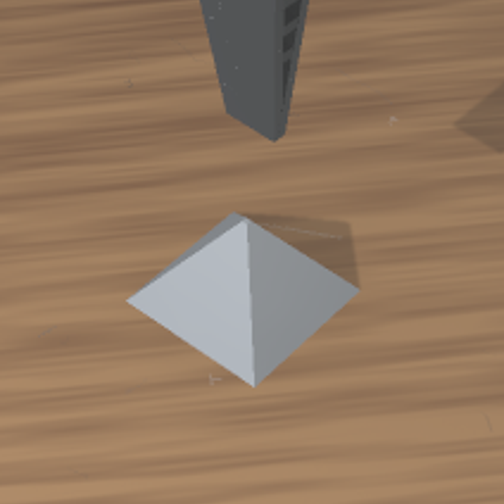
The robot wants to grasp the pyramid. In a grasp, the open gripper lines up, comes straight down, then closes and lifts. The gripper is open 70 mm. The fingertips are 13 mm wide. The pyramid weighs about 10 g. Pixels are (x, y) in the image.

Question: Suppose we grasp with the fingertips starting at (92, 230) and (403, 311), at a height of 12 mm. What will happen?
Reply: It slips out of the fingers as they lift.
